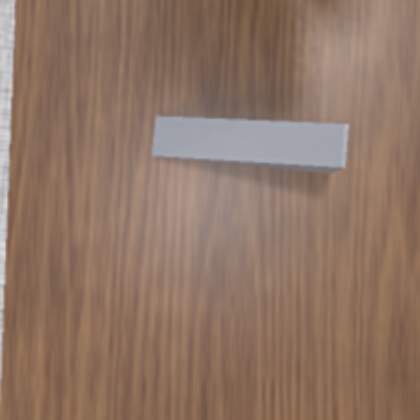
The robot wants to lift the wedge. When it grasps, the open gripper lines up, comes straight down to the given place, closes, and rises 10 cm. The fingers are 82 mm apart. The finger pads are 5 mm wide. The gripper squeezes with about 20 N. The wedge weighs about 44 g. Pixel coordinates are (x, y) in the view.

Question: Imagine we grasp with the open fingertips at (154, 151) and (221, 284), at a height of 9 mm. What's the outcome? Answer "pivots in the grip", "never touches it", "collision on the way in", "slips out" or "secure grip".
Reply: never touches it
